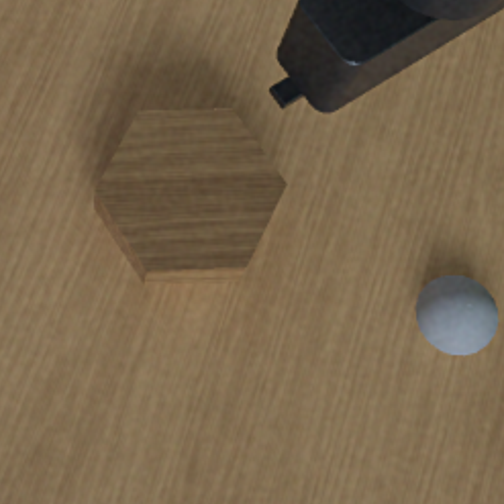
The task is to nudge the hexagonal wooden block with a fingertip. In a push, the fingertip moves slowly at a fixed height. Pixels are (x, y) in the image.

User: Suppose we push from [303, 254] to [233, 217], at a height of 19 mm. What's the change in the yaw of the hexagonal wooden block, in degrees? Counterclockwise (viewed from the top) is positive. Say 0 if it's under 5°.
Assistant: 0

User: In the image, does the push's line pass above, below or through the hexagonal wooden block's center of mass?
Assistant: Through it

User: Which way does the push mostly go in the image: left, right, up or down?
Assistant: left
